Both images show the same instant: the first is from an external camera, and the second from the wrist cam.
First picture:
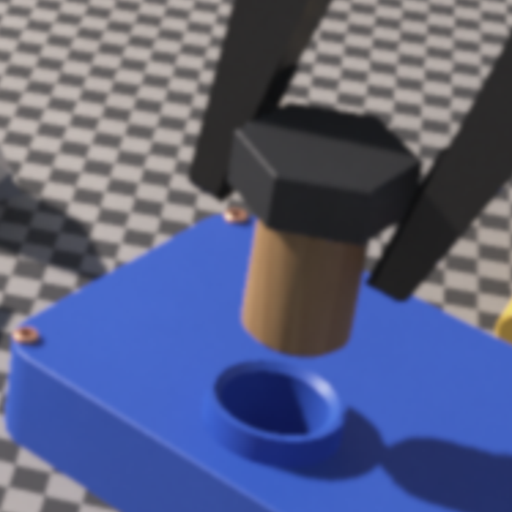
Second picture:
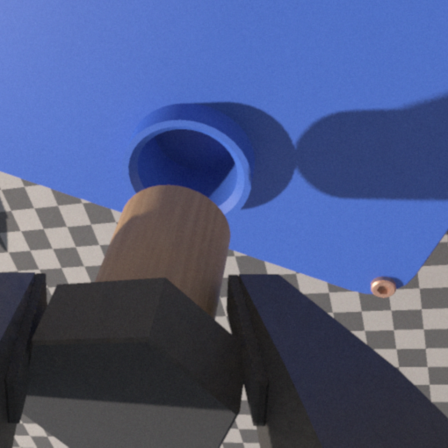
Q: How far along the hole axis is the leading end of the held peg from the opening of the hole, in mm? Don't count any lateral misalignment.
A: 17.9 mm
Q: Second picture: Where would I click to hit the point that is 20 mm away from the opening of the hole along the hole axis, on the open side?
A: (168,232)
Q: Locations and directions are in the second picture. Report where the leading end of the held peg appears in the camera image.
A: (176,224)
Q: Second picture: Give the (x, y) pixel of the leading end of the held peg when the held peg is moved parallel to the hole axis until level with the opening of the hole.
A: (190,175)
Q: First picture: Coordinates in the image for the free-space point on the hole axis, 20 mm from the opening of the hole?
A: (289,322)
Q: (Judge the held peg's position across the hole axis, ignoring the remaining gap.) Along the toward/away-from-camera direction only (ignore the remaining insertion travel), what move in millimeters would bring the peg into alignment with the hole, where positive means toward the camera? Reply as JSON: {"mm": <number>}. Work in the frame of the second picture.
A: {"mm": -0.9}
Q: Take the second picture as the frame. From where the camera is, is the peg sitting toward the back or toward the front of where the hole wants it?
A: front
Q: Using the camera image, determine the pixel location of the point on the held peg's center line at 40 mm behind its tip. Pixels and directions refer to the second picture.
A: (131,377)
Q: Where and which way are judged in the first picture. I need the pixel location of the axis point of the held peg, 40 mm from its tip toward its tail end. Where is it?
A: (323,173)
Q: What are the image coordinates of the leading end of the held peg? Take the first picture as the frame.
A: (294,331)
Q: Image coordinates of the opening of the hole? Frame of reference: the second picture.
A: (185,176)
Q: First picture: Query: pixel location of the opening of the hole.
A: (276,397)
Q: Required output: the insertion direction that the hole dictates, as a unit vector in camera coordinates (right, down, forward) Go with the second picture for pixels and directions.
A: [0.24, -0.58, 0.78]
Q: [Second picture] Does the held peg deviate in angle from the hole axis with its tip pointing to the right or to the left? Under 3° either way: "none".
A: none
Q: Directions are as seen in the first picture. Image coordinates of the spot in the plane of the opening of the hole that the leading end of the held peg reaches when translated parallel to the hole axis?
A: (282,397)
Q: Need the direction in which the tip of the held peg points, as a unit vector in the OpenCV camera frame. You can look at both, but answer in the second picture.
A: [0.24, -0.58, 0.78]
